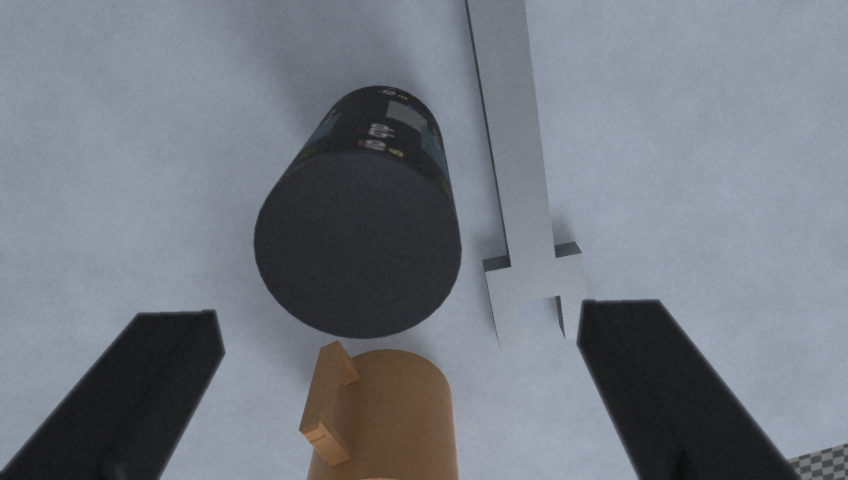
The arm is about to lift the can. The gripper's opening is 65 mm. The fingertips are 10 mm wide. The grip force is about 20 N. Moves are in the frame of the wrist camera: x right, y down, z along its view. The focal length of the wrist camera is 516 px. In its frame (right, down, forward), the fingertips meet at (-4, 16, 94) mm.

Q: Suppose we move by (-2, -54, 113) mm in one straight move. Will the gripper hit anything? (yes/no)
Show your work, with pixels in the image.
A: Path of the gripper's tip: (400, 326) to (408, 143)
Height above the table: 191 mm to 65 mm
After 69 mm, a finger hits the can at (298, 210).
Answer: yes

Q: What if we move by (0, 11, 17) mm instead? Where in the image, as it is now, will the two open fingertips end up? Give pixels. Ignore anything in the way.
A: (253, 370) and (554, 362)

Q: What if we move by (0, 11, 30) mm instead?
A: (270, 356) and (541, 348)
